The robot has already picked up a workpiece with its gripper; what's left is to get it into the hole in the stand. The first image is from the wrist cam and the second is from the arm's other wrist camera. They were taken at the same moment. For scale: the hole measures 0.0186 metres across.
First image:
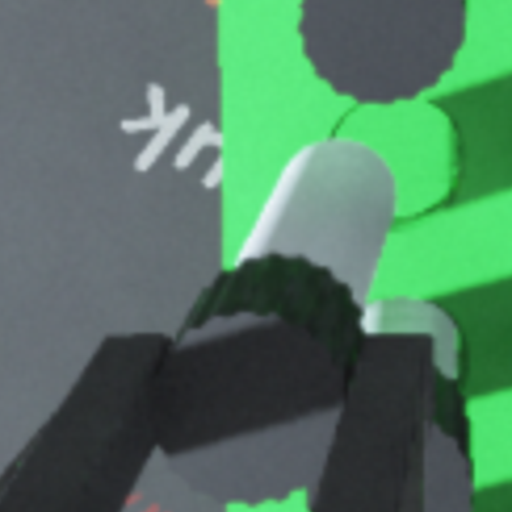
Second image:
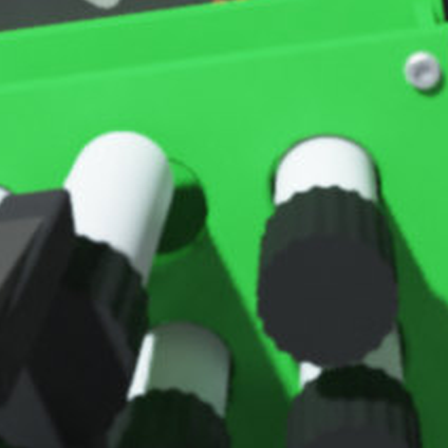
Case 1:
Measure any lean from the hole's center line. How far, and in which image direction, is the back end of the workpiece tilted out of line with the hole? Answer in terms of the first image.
5° to the left

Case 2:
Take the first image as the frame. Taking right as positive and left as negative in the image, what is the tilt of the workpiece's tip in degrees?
5°

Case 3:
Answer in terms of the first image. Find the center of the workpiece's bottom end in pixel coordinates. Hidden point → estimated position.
(339, 193)

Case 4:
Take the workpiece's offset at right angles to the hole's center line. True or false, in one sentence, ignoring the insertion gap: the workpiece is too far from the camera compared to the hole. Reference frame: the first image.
True, it is too far from the camera.

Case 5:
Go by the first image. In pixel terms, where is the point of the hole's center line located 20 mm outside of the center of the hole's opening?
(389, 221)

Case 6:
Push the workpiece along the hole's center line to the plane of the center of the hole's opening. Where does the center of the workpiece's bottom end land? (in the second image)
(126, 172)

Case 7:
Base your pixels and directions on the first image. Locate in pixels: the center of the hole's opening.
(395, 162)

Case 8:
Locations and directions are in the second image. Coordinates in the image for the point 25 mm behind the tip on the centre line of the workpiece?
(95, 250)

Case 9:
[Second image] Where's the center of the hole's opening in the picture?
(152, 213)

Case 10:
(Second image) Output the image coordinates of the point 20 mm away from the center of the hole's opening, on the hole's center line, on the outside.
(134, 282)

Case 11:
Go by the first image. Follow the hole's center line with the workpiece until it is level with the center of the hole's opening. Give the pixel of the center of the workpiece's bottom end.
(341, 186)

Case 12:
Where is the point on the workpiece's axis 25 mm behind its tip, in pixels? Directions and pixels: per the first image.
(306, 273)

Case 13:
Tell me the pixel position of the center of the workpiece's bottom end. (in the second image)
(123, 180)

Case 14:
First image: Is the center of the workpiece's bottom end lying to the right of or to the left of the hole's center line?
left

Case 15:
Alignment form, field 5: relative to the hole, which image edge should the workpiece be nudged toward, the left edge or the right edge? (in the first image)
Right edge
